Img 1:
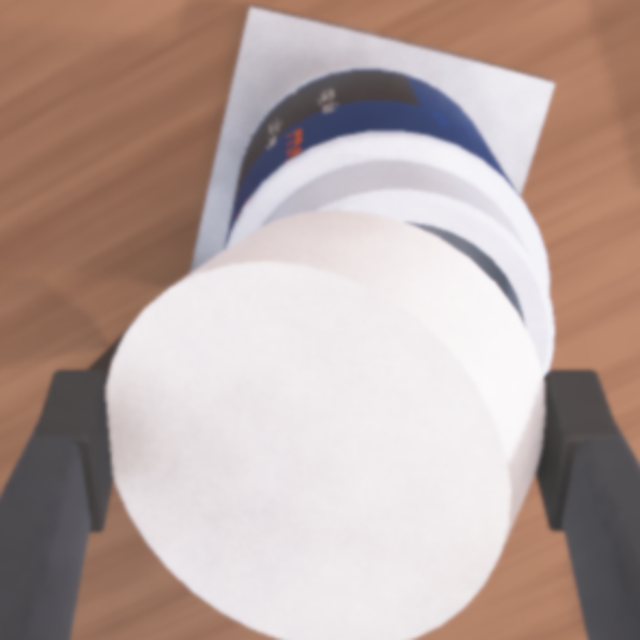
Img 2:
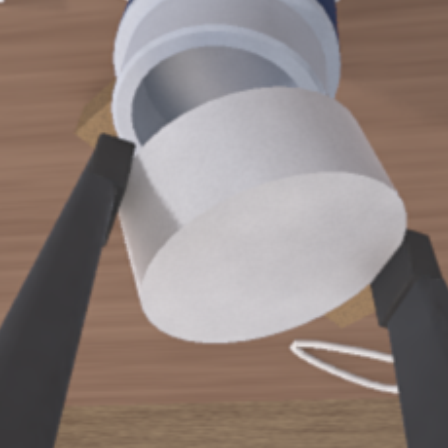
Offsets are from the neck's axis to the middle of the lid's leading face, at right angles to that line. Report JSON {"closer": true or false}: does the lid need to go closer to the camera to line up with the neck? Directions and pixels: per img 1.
{"closer": false}
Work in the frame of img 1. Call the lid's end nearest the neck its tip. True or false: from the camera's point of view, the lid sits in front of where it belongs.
True
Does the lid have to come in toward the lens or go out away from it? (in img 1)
out
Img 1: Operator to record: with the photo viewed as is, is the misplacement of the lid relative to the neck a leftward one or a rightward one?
Leftward
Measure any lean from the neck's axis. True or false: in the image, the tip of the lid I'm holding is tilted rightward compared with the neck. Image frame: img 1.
True
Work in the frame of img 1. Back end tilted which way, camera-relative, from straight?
Toward the camera.
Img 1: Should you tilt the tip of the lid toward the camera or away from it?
toward
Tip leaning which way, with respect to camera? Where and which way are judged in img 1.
Away from the camera.
